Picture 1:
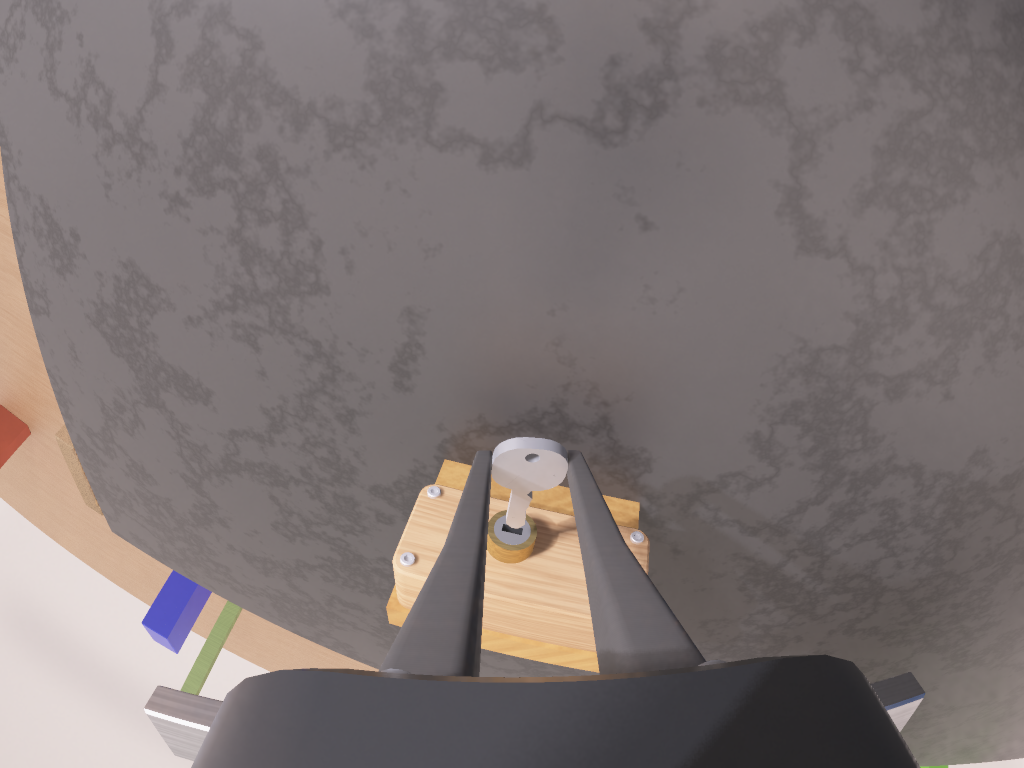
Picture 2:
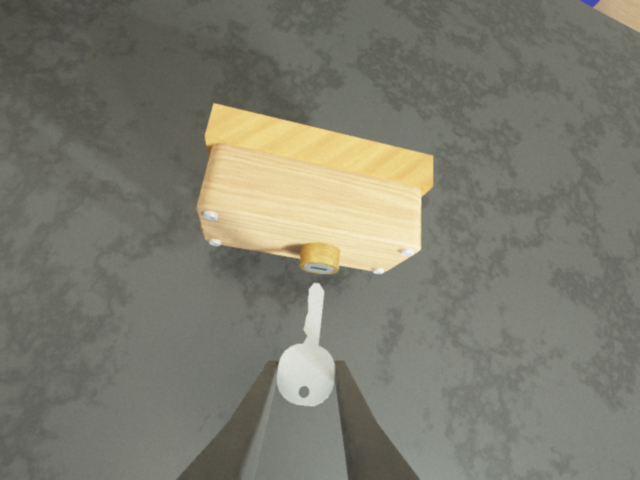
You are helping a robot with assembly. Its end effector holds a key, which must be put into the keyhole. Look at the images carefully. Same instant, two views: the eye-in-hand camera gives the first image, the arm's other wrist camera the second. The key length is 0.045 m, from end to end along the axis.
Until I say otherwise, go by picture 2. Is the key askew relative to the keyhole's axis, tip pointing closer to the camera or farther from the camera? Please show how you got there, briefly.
If it were straight, the key would be seen about 77° from end-on
It's seen about 70° from end-on
Its back end leans 77 - 70 = 7° closer to the camera, so its tip points farther from the camera
So: farther
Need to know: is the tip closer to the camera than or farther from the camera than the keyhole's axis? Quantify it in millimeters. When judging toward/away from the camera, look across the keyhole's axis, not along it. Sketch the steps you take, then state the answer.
Picture 2: tip at (316, 284), keyhole at (318, 268)
Picture 1: tip at (515, 524), keyhole at (512, 529)
Let g be the gap along the axis, d the offset away from picture 2's camera, and s the offset to the right in picture 2
s ≈ -0.1 mm
In picture 2 it looks 6.6 mm out along the axis: 0.96 g + 0.28 d = 6.6
In picture 1 it looks 1.7 mm out along the axis: 0.57 g + 0.81 d - 0.12 s = 1.7
Solving: g = 7.9 mm, d = -3.5 mm
So: closer, 3.5 mm
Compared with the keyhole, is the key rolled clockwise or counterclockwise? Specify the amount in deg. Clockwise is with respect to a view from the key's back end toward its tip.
counterclockwise, 12 degrees
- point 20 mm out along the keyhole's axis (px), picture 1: (519, 494)
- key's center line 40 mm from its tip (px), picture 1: (532, 454)
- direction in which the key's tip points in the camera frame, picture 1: [-0.11, 0.68, 0.72]
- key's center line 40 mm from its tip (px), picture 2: (304, 389)
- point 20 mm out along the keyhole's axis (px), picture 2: (313, 315)
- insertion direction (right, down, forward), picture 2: [0.11, -0.93, 0.35]
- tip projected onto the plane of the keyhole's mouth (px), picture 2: (318, 266)
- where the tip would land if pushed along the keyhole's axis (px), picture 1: (512, 537)
